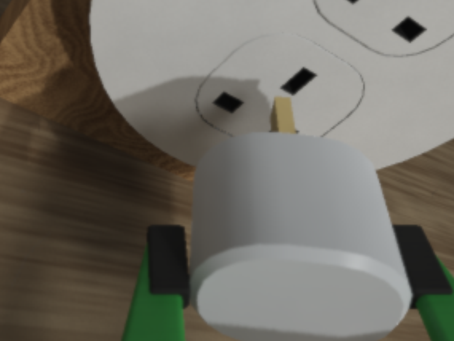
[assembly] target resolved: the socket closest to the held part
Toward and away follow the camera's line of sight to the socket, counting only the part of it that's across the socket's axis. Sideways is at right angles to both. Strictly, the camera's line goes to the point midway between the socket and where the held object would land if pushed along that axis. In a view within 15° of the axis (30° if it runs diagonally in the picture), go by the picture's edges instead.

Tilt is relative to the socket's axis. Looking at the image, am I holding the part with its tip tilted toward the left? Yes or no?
No
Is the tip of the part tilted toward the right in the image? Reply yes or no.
yes
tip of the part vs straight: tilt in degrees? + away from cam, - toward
+4°
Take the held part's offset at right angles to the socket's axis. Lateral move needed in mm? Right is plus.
3 mm
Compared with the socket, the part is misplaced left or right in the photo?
Left
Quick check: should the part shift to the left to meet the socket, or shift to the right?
It should shift to the right.
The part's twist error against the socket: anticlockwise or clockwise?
The twist error is anticlockwise.
